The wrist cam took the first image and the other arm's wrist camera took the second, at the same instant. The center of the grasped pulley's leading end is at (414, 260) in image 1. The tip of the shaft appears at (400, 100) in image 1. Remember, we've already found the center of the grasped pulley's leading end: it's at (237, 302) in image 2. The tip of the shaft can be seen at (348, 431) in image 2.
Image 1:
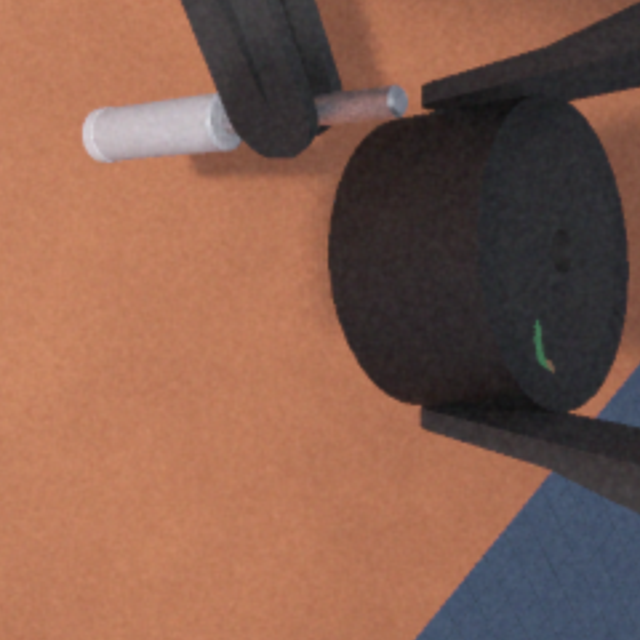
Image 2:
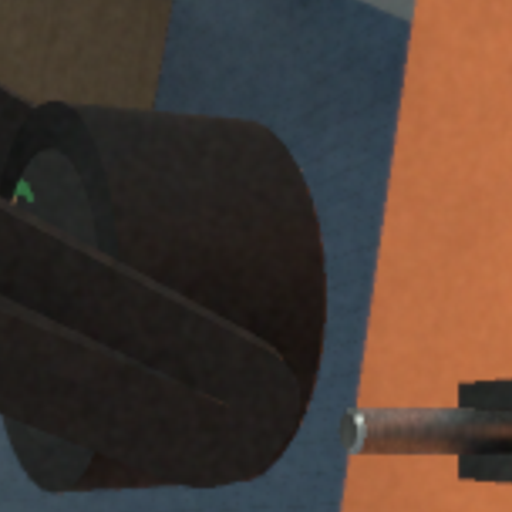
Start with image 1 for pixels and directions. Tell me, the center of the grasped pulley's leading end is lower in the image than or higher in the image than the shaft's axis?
Lower

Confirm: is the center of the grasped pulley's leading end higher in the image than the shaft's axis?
No

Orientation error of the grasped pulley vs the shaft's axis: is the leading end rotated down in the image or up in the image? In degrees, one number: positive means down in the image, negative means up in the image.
3

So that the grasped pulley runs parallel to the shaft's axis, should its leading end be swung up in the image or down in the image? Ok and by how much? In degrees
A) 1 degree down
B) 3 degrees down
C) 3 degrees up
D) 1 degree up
C

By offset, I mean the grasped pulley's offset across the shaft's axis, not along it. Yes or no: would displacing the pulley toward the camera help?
No

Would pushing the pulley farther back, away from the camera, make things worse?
No

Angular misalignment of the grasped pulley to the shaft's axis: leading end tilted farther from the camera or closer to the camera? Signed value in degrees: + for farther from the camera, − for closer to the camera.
0
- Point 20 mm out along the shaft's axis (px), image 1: (535, 84)
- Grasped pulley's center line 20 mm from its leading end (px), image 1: (554, 252)
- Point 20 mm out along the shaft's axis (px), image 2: (148, 431)
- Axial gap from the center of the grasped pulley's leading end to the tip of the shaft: 4 mm
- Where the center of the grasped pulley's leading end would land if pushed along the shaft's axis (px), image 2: (268, 304)
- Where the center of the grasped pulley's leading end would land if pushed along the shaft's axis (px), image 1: (391, 260)
